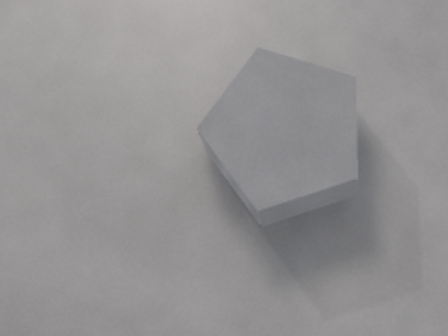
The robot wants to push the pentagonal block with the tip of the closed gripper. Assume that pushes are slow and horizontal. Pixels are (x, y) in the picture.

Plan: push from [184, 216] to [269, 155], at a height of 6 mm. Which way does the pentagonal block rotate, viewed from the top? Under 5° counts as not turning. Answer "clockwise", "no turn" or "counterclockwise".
no turn
